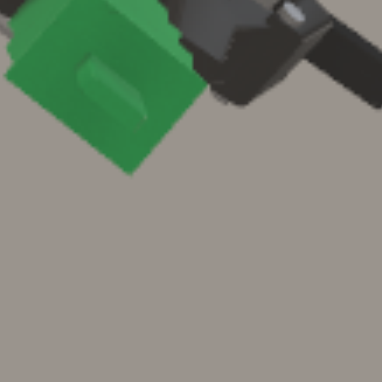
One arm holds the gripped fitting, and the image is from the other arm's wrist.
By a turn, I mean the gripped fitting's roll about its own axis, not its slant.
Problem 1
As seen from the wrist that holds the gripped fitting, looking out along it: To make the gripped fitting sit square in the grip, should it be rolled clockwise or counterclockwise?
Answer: clockwise

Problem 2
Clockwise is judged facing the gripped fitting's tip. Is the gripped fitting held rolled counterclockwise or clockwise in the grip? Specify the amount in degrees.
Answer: clockwise, 5°
